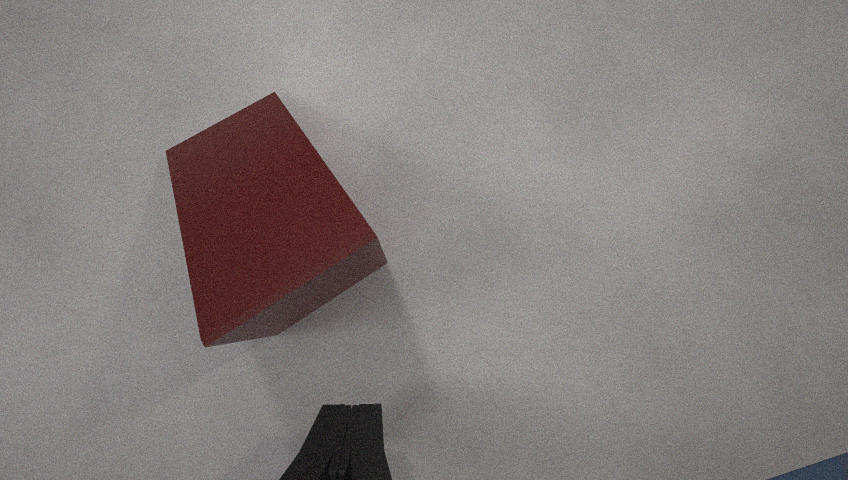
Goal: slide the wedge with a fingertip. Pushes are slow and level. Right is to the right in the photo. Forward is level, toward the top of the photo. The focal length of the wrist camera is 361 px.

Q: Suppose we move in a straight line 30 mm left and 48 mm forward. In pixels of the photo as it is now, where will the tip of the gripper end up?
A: [266, 273]

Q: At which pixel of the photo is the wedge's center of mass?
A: [278, 223]

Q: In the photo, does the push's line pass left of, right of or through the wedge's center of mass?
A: Left of it

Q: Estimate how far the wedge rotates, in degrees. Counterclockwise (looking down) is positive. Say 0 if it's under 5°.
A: -22

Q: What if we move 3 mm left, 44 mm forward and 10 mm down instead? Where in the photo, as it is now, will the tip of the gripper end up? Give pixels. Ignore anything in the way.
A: [353, 287]
